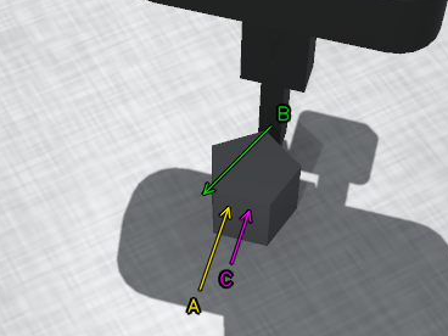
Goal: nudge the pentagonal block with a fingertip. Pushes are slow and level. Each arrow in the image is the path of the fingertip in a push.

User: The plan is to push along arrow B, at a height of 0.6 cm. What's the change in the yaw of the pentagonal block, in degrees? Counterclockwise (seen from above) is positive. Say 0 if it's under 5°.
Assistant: 26
